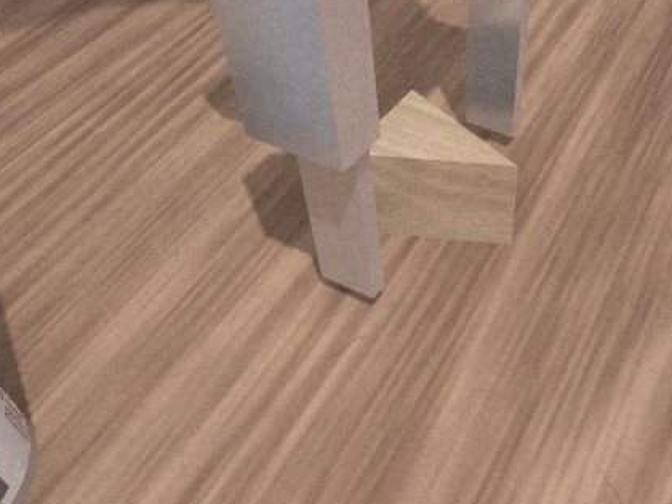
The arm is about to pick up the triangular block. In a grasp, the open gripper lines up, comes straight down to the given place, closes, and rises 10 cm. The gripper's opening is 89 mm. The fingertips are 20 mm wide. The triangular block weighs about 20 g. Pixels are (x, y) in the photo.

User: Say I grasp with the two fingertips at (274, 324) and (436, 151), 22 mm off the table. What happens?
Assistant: A finger hits the triangular block on the way in.
